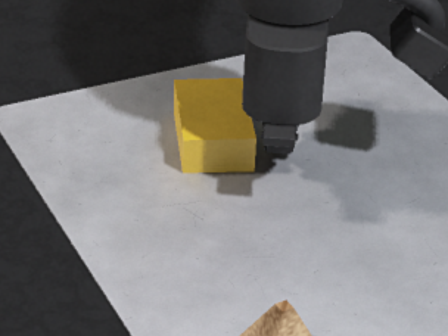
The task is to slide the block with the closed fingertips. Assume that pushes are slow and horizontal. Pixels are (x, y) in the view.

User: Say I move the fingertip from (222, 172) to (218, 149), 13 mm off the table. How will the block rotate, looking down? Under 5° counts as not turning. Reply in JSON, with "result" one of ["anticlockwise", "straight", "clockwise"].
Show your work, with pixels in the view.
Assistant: In the view, it goes mostly up.
The center of mass is at (213, 124).
The push's line passes through the center of mass.
Pushing up, through the center of mass, slides it with almost no turn.
Answer: {"result": "straight"}
